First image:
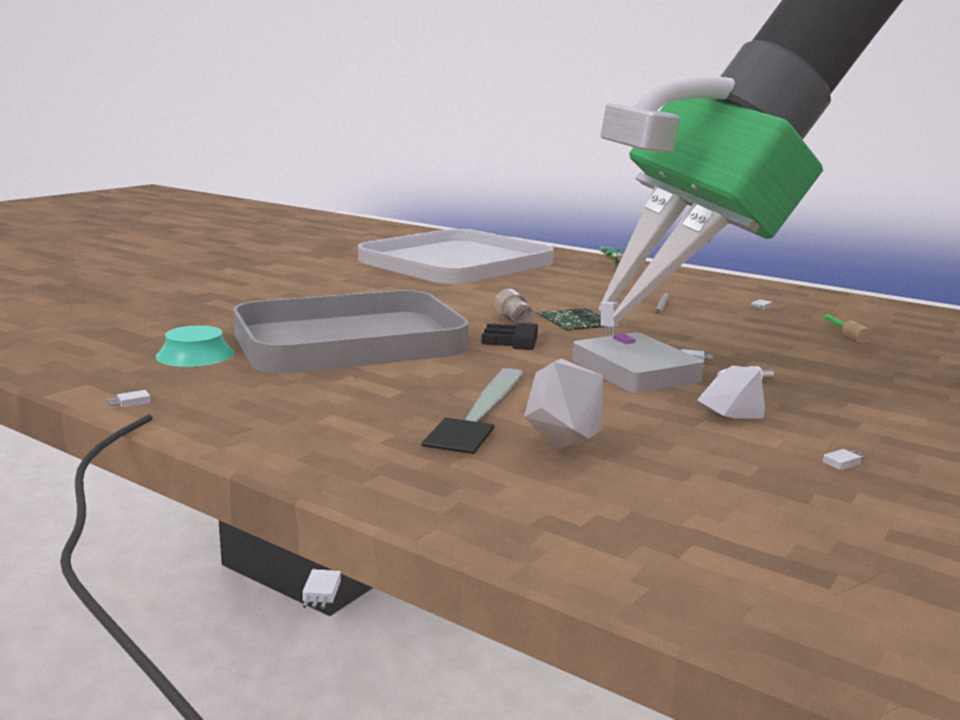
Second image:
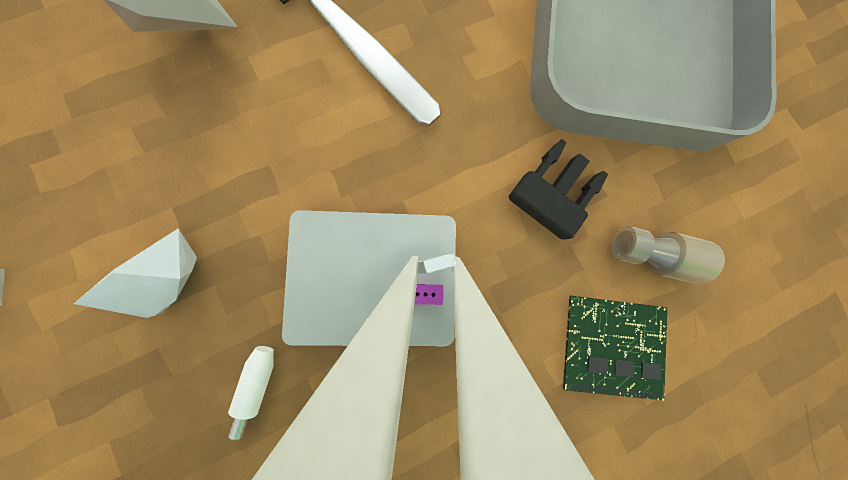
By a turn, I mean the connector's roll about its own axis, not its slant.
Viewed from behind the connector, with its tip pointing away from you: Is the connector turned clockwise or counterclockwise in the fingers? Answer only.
counterclockwise
